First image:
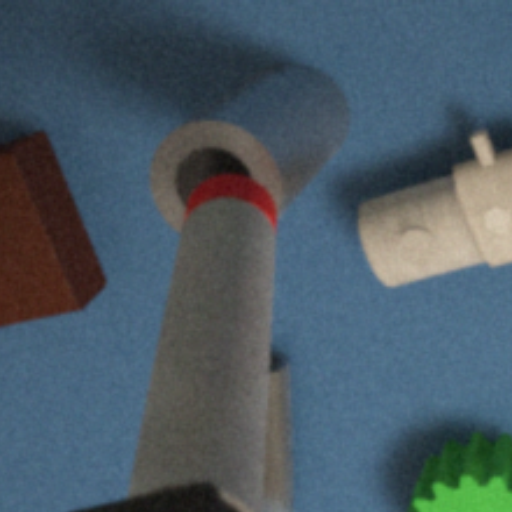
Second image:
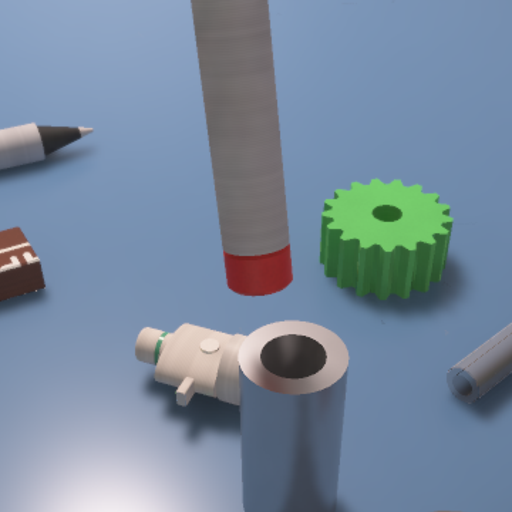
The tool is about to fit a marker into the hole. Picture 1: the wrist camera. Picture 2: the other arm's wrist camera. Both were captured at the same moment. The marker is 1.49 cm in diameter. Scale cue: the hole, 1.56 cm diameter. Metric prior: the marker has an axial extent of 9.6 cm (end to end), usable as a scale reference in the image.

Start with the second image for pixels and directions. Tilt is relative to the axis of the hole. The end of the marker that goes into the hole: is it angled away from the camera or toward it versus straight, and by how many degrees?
Toward the camera, 16°
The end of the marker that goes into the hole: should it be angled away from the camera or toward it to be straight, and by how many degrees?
Away from the camera, 16°
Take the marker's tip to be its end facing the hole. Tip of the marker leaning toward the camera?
Yes
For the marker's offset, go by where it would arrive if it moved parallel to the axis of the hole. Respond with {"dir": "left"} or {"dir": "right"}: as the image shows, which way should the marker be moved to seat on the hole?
{"dir": "right"}
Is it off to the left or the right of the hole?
left
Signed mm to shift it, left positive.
-7.8 mm
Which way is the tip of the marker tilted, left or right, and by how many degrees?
Right, 6 degrees
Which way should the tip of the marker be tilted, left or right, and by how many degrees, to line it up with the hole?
Left, 6 degrees
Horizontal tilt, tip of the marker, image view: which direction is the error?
Right
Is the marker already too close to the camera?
No
